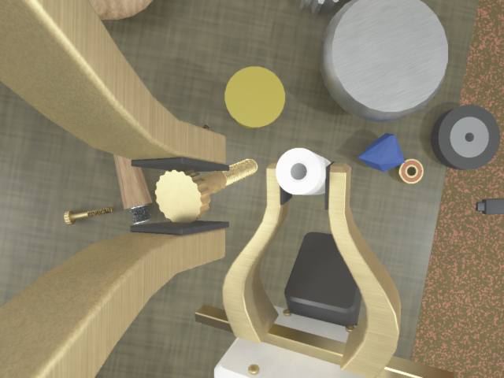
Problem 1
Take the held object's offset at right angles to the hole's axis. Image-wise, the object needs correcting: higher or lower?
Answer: Higher
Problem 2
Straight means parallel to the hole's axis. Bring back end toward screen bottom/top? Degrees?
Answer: Toward screen top, 14.9°
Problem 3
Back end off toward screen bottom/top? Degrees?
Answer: Toward screen bottom, 14.9°
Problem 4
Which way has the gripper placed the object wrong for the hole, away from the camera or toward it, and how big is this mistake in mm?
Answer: Away from the camera, 6.8 mm.
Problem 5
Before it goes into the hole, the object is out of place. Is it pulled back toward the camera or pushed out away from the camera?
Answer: Pushed out
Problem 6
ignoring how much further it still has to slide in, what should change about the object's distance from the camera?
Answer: make it closer
